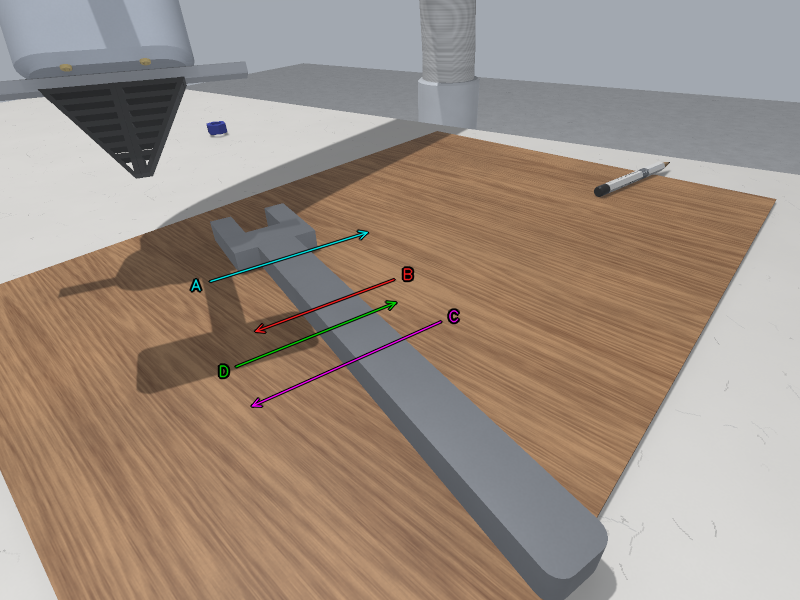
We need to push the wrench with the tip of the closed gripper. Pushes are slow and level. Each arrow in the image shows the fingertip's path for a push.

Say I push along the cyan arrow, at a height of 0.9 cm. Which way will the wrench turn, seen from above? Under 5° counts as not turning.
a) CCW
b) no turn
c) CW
c
